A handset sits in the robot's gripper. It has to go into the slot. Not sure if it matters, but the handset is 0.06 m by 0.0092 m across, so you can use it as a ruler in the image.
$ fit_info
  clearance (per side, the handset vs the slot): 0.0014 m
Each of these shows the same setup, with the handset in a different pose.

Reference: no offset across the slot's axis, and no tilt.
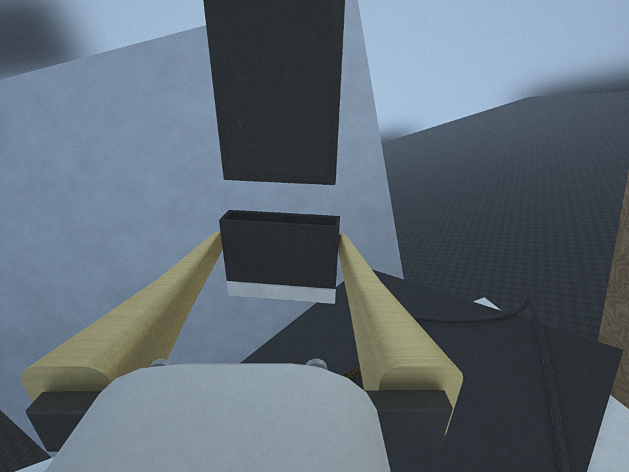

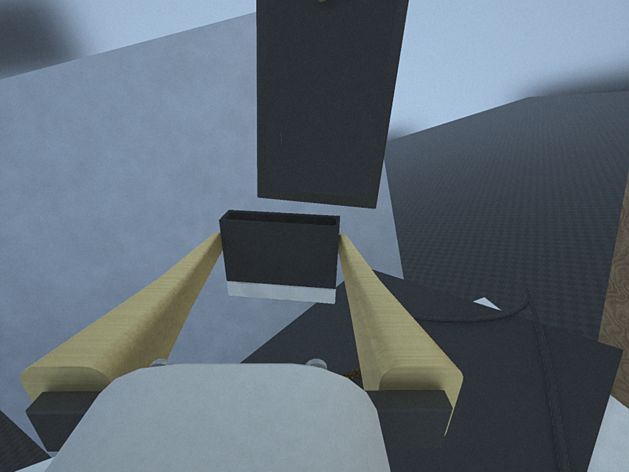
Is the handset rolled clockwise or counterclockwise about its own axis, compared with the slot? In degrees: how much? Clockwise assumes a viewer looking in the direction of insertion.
0°
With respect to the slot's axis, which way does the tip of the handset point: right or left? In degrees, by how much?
3° left
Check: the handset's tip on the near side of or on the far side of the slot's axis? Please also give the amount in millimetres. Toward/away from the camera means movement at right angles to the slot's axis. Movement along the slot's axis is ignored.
13.6 mm to the near side
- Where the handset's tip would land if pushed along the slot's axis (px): [315, 227]
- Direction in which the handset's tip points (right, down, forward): [-0.07, 0.92, 0.39]
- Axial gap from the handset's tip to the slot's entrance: 15.0 mm

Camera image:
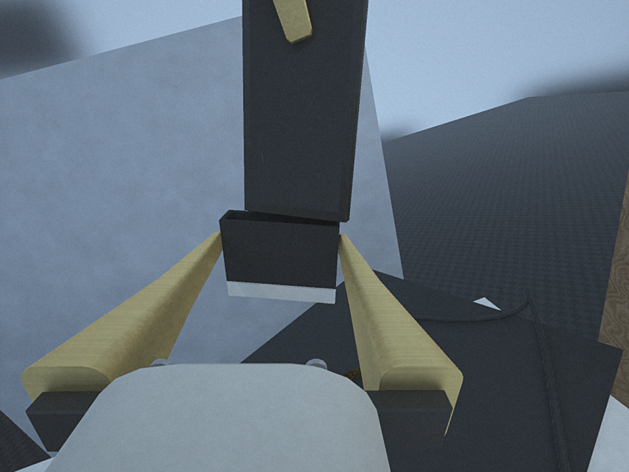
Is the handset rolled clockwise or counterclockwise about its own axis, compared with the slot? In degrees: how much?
12° clockwise
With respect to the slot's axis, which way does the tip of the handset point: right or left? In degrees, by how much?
3° left
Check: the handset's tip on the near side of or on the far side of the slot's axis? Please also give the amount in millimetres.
3.1 mm to the near side
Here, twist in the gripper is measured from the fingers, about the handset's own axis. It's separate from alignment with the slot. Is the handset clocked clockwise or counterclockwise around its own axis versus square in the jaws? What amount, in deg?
12° clockwise
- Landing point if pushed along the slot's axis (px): [295, 219]
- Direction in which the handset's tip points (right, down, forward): [-0.05, 0.96, 0.28]
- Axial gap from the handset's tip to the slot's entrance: 3.1 mm
